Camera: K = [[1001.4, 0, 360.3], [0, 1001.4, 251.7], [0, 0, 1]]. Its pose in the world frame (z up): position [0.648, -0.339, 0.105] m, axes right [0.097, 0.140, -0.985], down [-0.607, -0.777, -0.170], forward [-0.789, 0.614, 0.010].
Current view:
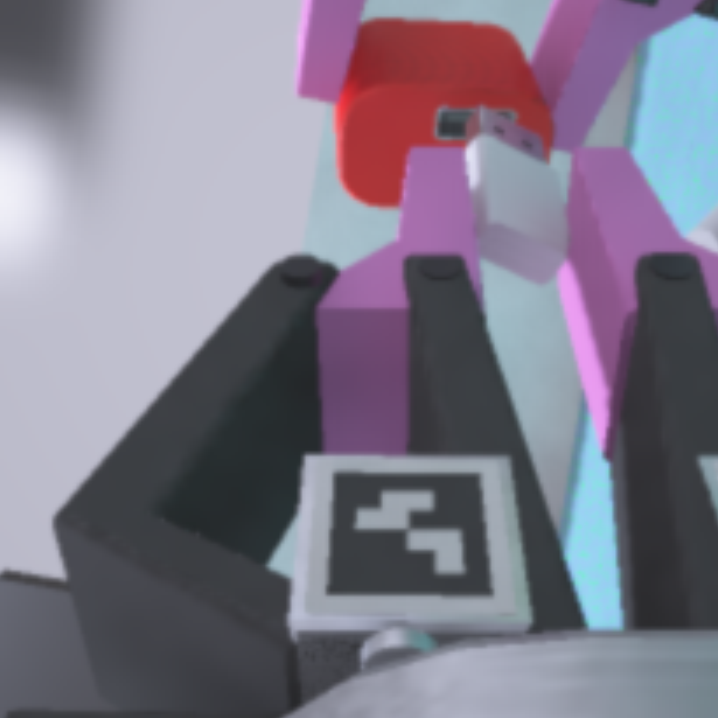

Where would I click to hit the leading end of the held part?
(503, 131)

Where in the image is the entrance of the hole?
(475, 124)

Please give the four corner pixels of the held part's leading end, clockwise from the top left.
(479, 104), (542, 136), (526, 157), (464, 125)

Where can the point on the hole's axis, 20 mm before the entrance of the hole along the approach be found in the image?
(492, 184)

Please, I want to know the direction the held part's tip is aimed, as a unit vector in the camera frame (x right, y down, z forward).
[0.05, -0.58, 0.81]

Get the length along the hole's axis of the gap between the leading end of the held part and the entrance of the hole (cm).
0.66 cm

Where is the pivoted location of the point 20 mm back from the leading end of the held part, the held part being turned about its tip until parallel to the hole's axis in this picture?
(524, 194)

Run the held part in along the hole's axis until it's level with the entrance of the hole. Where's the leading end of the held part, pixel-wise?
(497, 113)

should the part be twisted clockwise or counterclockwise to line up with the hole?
counterclockwise

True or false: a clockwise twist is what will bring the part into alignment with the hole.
False

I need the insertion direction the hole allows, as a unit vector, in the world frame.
[-0.32, 0.94, 0.14]

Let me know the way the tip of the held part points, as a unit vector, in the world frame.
[-0.28, 0.96, 0.05]

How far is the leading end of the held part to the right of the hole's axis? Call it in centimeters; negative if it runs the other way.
0.41

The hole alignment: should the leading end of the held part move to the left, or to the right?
left

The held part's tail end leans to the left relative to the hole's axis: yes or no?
yes

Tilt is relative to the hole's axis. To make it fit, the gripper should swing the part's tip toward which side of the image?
Left

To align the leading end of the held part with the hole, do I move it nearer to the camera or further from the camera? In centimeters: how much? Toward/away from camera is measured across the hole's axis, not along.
further, 0.08 cm

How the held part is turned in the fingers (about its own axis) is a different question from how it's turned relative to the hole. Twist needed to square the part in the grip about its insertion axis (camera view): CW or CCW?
CCW

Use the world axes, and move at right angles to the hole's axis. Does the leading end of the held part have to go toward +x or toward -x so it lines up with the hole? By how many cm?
-x, 0.23 cm
